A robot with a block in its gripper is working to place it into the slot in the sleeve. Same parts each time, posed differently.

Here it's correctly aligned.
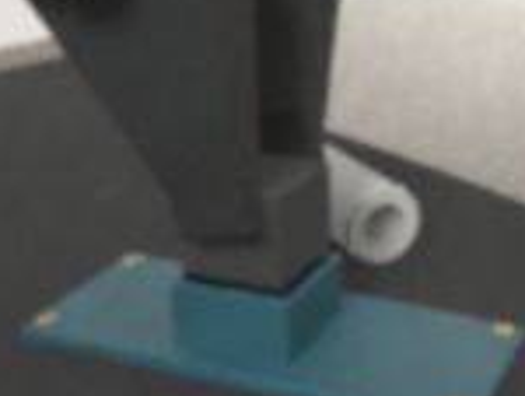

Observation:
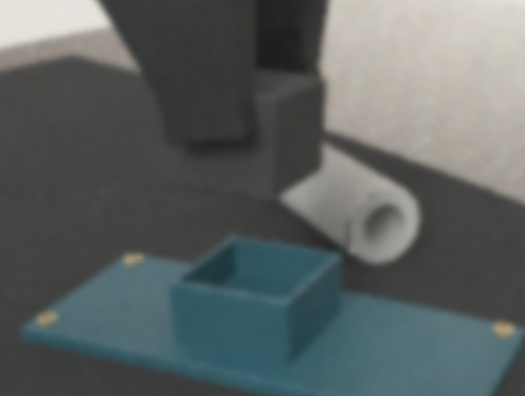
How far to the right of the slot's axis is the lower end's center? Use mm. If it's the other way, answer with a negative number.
-2.2
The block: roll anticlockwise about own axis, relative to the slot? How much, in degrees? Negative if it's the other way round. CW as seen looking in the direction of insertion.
1
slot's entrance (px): (257, 267)
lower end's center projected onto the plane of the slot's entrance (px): (249, 271)

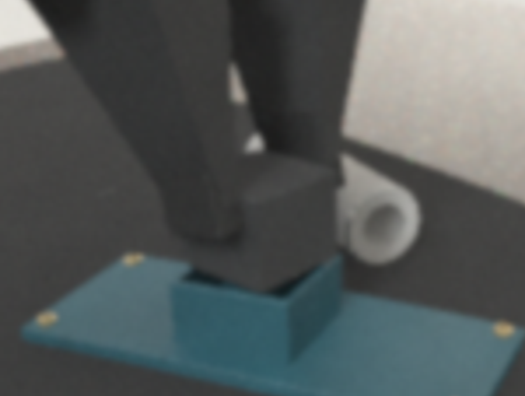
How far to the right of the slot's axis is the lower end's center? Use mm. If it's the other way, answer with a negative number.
0.8
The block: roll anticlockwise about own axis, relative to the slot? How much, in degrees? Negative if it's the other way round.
-17
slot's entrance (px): (257, 267)
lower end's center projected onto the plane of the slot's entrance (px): (260, 263)

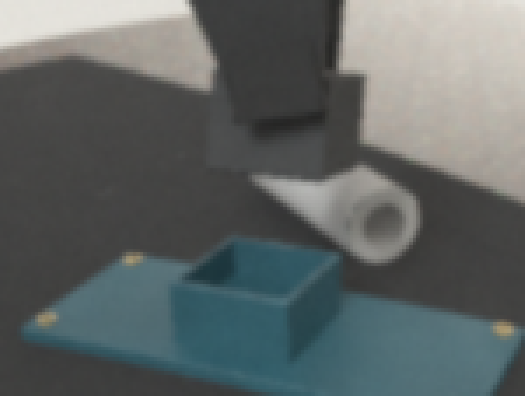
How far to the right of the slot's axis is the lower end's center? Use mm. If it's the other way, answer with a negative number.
7.6
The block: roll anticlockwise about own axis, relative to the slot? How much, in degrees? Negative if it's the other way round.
4
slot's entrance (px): (257, 267)
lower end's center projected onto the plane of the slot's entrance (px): (286, 272)

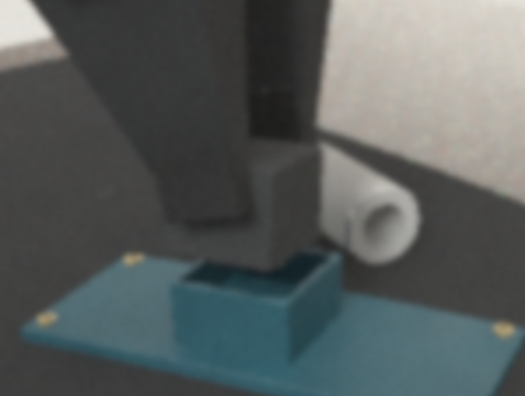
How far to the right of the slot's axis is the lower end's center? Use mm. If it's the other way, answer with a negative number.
-3.1
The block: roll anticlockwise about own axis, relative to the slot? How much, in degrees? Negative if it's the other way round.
0
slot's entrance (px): (257, 267)
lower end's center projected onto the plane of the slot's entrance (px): (245, 277)
